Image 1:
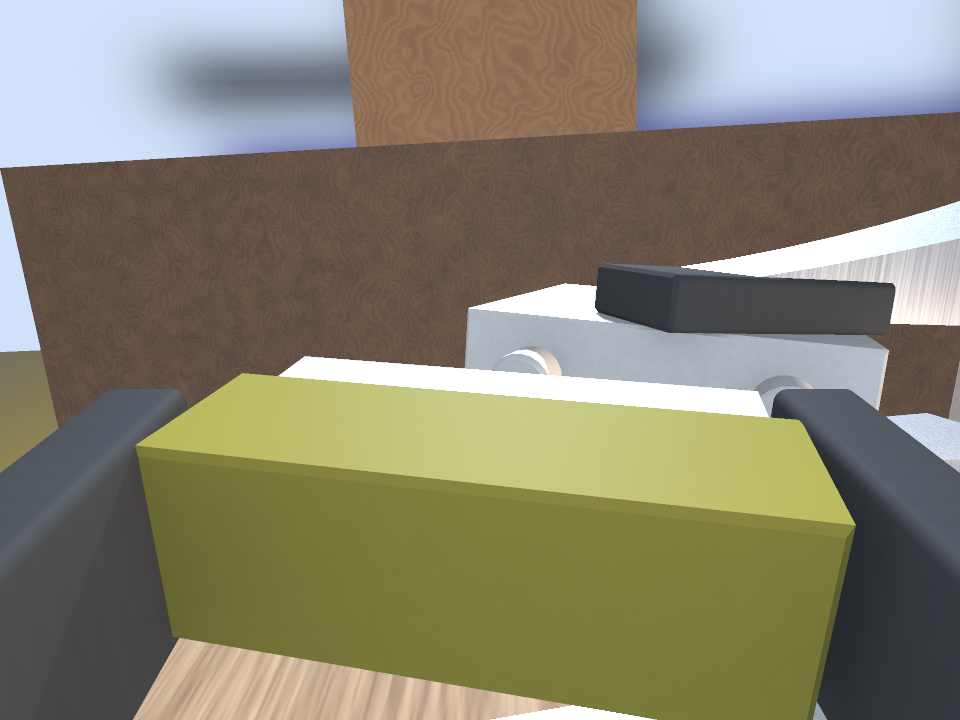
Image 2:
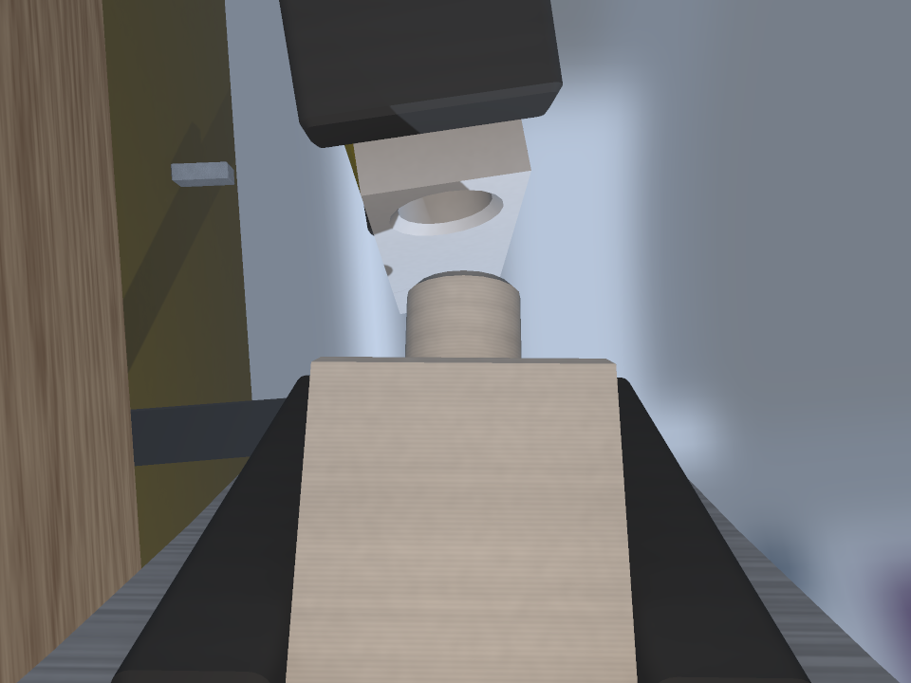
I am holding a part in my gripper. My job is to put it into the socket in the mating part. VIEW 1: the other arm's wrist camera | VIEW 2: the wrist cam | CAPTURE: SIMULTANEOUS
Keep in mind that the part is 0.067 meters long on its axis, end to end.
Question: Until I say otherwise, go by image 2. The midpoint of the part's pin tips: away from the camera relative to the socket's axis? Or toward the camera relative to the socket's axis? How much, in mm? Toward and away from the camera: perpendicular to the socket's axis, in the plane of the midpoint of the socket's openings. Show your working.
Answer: Image 2: tip at [463, 352], socket at [446, 263]
Image 1: tip at [644, 403], socket at [515, 437]
Let g be the gap along the axis, d the offset away from image 2's camera, and s the offset to the right in image 2
s ≈ 0.2 mm
In image 2 it looks 8.2 mm out along the axis: 0.96 g + 0.29 d = 8.2
In image 1 it looks 12.3 mm across the axis (right is positive): -0.97 d - 0.25 s = 12.3
Solving: g = 12.4 mm, d = -12.7 mm
So: 12.7 mm toward
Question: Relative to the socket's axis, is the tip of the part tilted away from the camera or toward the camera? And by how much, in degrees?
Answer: 8° away
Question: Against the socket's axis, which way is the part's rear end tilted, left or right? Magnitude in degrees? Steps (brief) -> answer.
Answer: Tip at [463, 352]
20 mm back along its center line: [461, 587]
If it were straight, that would be at [501, 579]
The difference has a component of 39.5 px left
At about 11.97 px/mm, that's 39.5 / 11.97 = 3.3 mm
Its rear end leans asin(3.3 / 20) = 9° that way, so its tip points right
So: 9° left
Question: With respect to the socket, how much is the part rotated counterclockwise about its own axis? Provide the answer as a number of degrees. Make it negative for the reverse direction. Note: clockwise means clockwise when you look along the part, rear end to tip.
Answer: 1
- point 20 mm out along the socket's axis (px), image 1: [541, 367]
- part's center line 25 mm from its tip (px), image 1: [663, 366]
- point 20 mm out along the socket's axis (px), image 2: [476, 439]
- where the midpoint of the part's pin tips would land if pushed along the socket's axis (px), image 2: [441, 224]
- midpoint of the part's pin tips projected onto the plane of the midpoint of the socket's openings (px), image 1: [645, 454]
